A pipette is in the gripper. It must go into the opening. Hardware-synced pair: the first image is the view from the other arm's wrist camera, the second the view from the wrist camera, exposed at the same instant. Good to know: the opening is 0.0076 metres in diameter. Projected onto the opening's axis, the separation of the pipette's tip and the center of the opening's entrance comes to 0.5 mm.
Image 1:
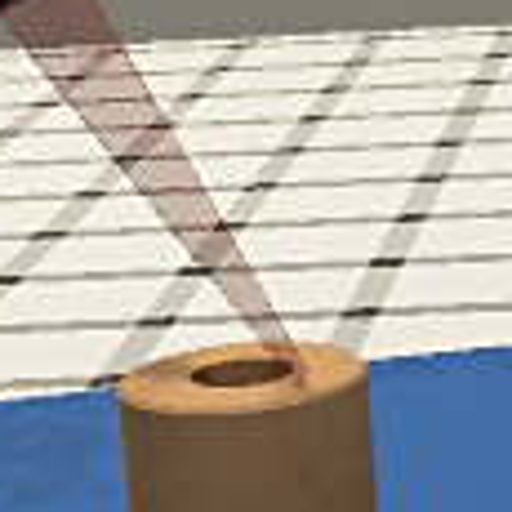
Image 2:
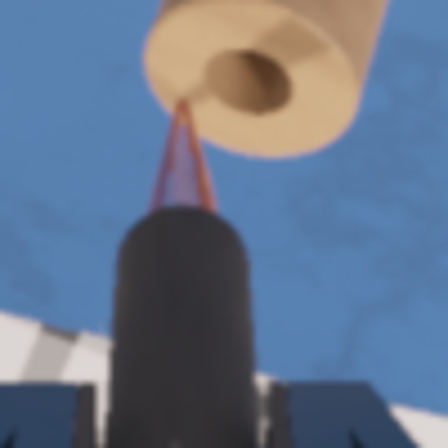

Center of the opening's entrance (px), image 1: (242,372)
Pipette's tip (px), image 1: (303,379)
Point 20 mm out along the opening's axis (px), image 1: (217,99)
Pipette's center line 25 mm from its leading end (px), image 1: (101,84)
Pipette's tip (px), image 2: (182,106)
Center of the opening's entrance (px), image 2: (248,82)
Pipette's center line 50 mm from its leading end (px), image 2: (182,366)
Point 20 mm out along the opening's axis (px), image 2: (186,266)
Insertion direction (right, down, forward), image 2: [0.25, -0.79, 0.56]
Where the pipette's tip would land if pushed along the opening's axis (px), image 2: (184,101)
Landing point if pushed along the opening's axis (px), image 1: (303,385)

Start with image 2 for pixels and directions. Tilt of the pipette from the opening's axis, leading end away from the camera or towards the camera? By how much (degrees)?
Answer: Away, 30.4°

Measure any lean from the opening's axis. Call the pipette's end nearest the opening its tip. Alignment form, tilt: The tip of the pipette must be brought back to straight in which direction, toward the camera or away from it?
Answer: The tip must be brought back 30.4° toward the camera.

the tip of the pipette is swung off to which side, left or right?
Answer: left

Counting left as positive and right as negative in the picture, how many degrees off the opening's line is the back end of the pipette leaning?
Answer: -6.8°

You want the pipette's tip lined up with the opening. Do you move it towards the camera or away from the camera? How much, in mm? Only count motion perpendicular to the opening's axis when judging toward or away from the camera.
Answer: Towards, 4.8 mm

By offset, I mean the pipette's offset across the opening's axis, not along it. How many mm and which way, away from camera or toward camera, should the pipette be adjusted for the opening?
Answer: 4.8 mm toward the camera.

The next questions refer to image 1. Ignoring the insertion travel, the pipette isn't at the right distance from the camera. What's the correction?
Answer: Move it farther from the camera.

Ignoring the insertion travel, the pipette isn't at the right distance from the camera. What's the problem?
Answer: It's too close to the camera.
